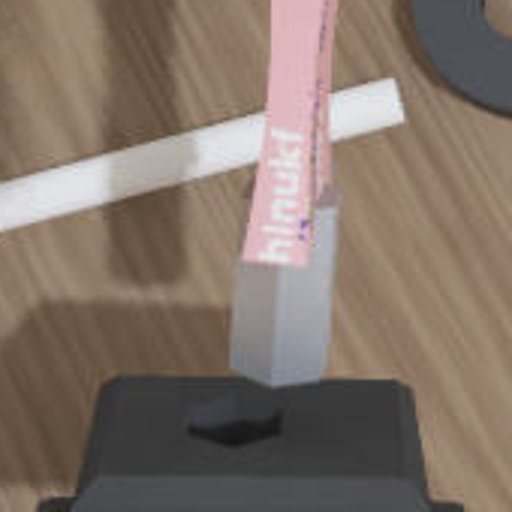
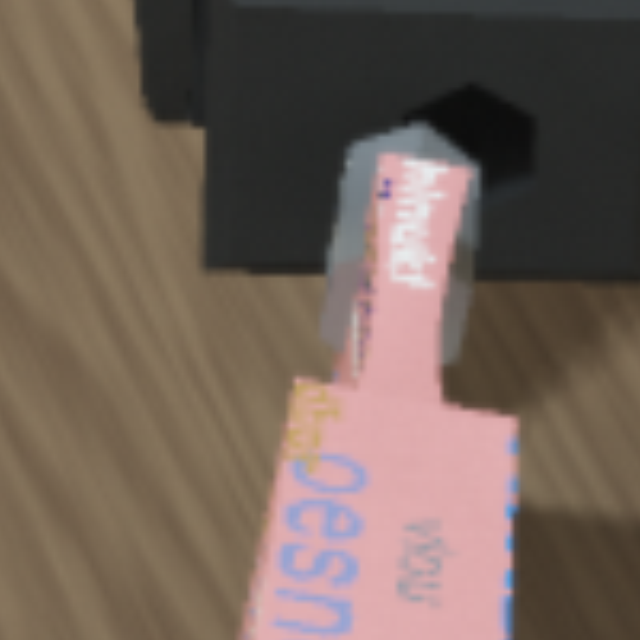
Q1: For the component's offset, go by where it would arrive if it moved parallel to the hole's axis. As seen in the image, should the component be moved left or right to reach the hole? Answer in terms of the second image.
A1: Right
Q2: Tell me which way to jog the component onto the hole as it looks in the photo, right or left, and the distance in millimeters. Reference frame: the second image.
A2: Right, 3.7 millimeters
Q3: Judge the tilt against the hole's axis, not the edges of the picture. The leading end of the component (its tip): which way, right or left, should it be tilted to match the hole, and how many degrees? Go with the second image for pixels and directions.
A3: Left, 2°
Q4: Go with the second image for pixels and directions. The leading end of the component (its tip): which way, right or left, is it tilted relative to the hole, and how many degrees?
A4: Right, 2°
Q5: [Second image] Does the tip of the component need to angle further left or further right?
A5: Further left
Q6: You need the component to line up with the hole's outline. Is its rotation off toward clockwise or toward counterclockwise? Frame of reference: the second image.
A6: It's off toward clockwise.
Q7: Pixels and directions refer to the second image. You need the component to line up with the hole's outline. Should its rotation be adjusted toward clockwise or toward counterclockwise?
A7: It should be adjusted toward counterclockwise.
